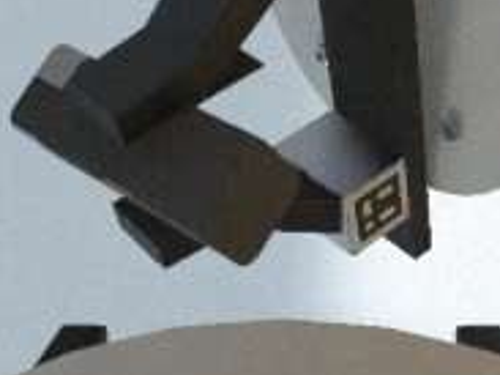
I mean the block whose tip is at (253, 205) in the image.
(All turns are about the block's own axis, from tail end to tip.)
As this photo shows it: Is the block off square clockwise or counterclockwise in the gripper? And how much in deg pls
Counterclockwise, 28°

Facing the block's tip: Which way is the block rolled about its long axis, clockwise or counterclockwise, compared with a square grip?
Counterclockwise

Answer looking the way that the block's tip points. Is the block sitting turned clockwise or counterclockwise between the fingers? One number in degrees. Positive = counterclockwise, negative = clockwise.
-28

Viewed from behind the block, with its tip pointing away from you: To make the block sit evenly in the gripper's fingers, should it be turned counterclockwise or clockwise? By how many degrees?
Counterclockwise, 28°

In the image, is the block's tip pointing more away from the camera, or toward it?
Toward
